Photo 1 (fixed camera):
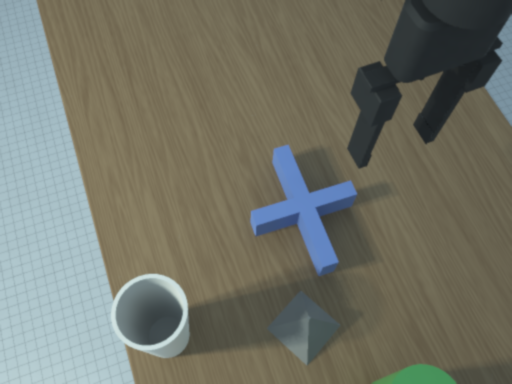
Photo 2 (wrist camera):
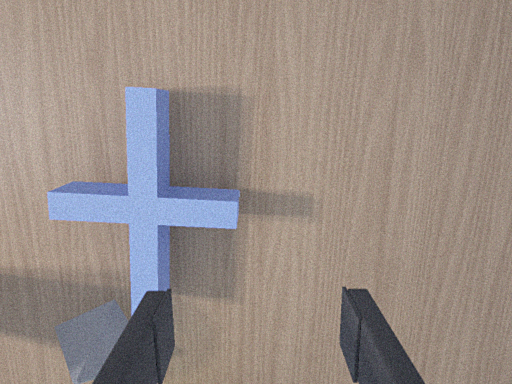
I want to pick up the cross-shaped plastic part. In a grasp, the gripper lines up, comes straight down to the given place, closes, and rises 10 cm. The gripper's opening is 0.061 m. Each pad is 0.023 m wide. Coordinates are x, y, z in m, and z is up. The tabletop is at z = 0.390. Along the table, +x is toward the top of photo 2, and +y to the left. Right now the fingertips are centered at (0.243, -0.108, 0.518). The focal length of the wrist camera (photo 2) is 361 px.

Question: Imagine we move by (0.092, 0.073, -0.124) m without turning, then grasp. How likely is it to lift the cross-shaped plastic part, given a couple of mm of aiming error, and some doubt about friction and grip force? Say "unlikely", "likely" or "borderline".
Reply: likely

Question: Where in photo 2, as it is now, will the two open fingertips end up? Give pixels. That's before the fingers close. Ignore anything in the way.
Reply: (93, 79) and (189, 78)

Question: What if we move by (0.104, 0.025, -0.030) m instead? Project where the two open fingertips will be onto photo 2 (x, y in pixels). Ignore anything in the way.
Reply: (111, 28) and (271, 26)

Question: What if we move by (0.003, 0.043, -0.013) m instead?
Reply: (72, 292) and (225, 290)

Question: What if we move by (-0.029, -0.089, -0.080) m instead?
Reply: (353, 283) and (454, 282)

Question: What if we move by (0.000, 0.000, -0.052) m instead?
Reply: (195, 259) and (316, 257)
